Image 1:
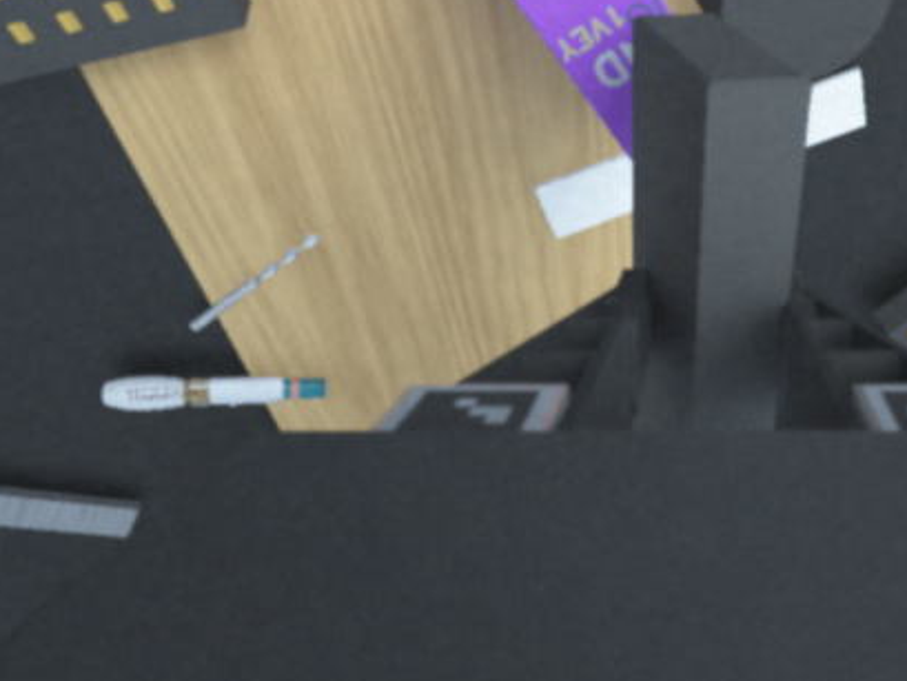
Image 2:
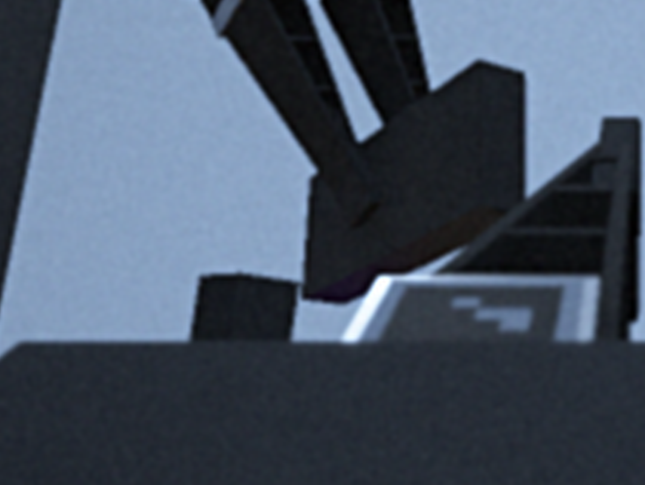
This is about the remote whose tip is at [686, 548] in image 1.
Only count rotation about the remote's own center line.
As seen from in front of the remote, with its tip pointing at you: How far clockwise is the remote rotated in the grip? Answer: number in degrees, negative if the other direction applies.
+18
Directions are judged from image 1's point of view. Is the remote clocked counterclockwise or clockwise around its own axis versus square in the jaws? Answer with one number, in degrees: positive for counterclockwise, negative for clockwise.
+18
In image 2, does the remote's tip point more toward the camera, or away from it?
toward
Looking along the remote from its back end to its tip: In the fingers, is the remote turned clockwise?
no
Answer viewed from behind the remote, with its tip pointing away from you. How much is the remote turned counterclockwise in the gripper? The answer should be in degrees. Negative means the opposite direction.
+18
